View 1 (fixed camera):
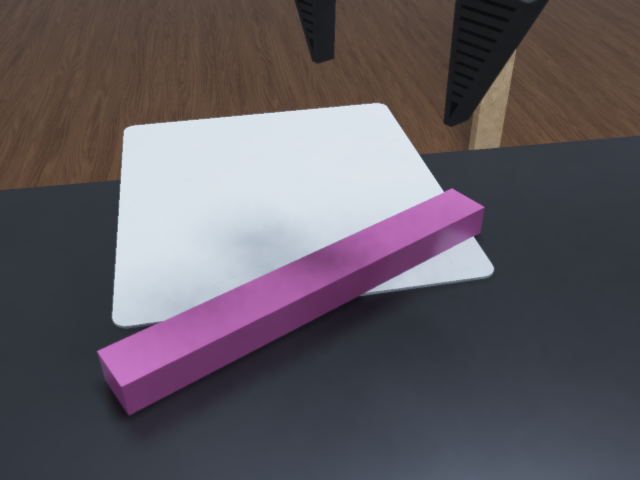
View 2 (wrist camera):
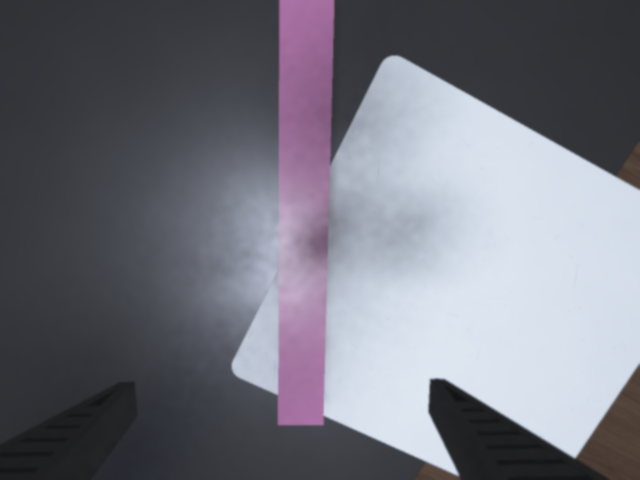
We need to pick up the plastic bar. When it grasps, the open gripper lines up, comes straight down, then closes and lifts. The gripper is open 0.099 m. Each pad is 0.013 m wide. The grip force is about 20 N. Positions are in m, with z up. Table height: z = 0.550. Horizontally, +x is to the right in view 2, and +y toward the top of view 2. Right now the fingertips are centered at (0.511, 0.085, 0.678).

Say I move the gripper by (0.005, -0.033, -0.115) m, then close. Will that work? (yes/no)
yes

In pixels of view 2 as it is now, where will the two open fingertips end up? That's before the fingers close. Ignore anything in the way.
(232, 341) and (379, 340)

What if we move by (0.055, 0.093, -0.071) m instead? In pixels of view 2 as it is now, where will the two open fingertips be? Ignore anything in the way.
(303, 140) and (500, 141)

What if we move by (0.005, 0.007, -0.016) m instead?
(169, 356) and (430, 353)

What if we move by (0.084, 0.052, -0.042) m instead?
(368, 228) and (592, 228)

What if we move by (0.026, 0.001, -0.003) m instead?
(216, 390) and (498, 386)

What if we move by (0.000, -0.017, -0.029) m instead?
(173, 395) and (404, 392)

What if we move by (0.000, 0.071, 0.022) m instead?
(67, 186) and (471, 186)

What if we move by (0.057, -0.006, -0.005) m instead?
(304, 404) and (577, 401)
